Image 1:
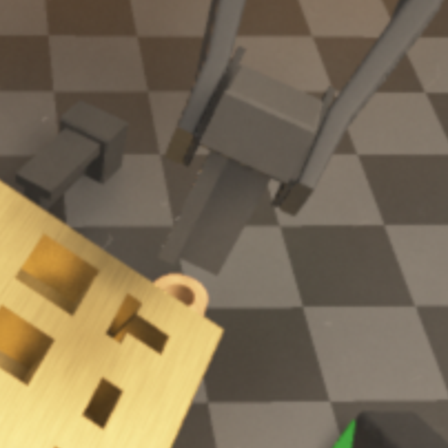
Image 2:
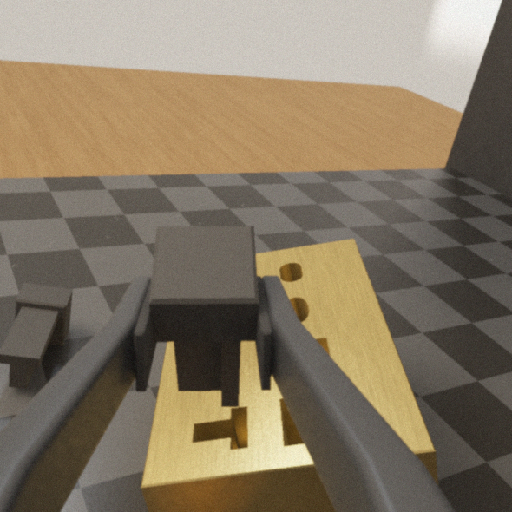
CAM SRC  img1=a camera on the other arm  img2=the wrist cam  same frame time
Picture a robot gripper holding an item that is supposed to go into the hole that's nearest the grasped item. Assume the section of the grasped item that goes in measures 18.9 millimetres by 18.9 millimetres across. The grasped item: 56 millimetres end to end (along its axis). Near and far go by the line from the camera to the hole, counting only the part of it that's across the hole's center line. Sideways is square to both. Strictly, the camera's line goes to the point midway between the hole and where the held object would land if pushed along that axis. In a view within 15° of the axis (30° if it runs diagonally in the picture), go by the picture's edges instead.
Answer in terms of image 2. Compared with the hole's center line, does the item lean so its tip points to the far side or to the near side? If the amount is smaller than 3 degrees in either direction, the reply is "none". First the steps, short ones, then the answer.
If it were straight, the item would be seen about 51° from end-on
It's seen about 31° from end-on
Its back end leans 51 - 31 = 20° to the near side, so its tip points to the far side
Answer: far side
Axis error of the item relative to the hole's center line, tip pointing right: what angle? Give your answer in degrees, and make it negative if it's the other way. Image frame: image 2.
-7
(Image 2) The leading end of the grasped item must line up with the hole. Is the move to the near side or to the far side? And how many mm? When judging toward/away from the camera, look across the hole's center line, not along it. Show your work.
Image 2: tip at (208, 379), hole at (220, 429)
Image 1: tip at (191, 257), hole at (141, 329)
Let g be the gap along the axis, d the offset away from image 2's camera, and s the offset to the right in image 2
s ≈ 0.2 mm
In image 2 it looks 15.4 mm out along the axis: 0.73 g + 0.68 d = 15.4
In image 1 it looks 27.0 mm out along the axis: 0.64 g - 0.69 d - 0.33 s = 27.0
Solving: g = 30.9 mm, d = -10.5 mm
Answer: far side, 10.5 mm
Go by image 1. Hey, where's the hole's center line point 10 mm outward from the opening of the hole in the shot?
(155, 315)
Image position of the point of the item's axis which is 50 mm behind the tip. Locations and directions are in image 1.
(266, 115)
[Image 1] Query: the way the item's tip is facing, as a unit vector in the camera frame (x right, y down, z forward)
[-0.30, 0.74, 0.60]
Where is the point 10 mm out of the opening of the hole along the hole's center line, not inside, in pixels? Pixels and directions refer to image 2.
(214, 407)
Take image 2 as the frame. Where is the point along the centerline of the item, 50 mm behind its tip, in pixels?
(205, 276)
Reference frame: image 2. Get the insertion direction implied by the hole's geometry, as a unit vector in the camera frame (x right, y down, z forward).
[0.18, 0.91, 0.38]
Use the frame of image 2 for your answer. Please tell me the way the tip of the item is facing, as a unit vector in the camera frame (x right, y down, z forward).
[-0.01, 0.74, 0.67]
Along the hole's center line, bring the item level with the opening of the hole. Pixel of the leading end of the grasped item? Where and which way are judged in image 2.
(226, 451)
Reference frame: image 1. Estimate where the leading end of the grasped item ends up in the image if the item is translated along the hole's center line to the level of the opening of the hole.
(146, 304)
